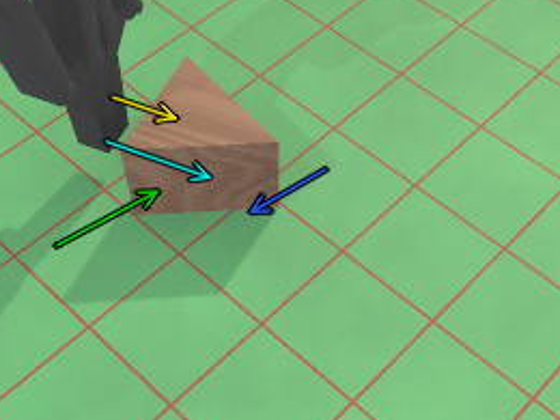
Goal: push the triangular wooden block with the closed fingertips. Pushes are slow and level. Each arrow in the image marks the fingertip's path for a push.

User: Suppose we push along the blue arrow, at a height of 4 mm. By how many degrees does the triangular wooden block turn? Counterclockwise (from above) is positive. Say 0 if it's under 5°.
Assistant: -37
